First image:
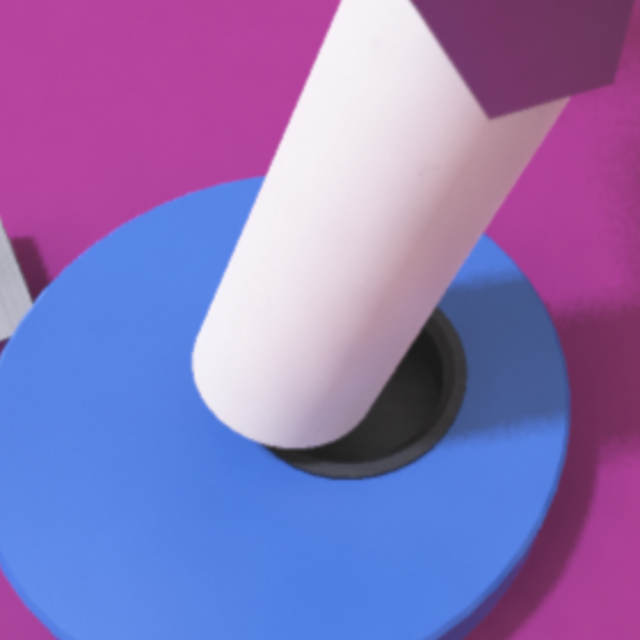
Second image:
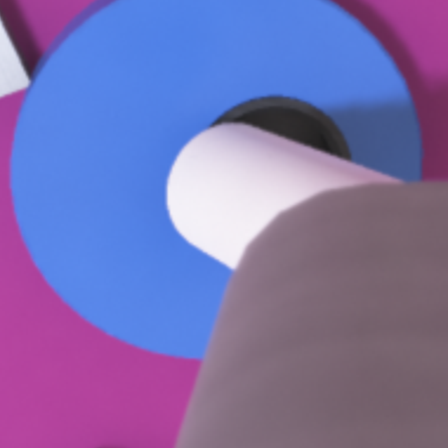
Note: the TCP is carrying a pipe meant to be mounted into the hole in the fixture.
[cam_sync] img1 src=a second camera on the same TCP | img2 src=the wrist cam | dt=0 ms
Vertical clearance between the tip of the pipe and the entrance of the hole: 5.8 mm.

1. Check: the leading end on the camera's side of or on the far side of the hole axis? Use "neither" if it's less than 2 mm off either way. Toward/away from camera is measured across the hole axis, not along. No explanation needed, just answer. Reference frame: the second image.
camera's side
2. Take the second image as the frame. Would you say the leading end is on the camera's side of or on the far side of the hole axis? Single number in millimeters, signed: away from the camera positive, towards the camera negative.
-4.1
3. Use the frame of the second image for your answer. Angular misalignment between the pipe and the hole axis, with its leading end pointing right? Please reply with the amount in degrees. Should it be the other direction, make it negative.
-20
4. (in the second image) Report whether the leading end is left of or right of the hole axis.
left
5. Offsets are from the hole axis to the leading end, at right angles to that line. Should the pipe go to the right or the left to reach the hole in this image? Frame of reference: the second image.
The right
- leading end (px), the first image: [288, 367]
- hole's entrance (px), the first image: [357, 371]
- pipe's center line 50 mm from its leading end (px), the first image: [389, 179]
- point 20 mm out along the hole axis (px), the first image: [357, 316]
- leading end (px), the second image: [229, 188]
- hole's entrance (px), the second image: [273, 176]
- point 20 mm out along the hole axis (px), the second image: [288, 204]
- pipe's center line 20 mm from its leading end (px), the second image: [269, 207]
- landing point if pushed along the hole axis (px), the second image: [226, 180]
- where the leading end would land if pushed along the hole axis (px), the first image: [290, 381]
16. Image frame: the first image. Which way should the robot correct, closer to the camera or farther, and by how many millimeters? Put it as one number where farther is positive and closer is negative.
+0.8 mm
